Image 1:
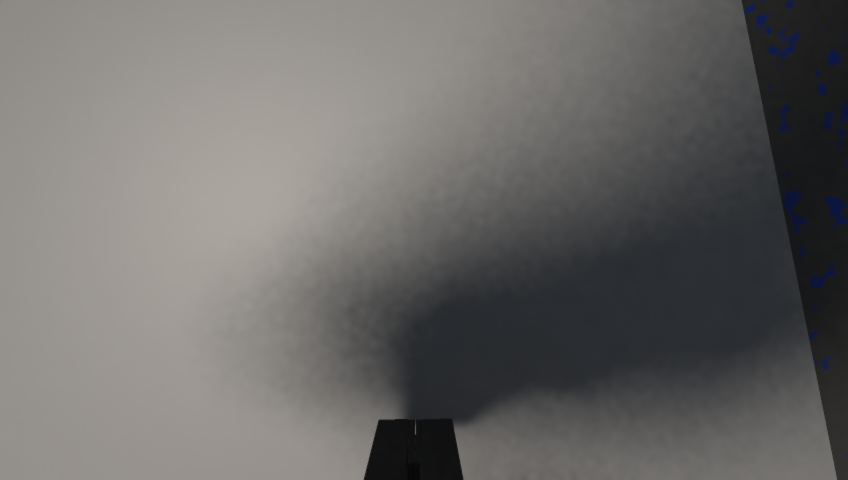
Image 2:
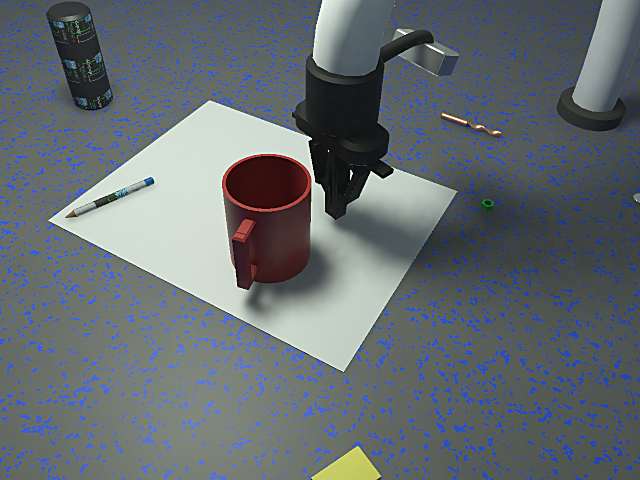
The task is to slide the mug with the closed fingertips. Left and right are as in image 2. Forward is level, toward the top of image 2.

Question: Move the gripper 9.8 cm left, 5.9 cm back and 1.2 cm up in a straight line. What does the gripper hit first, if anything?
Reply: The mug
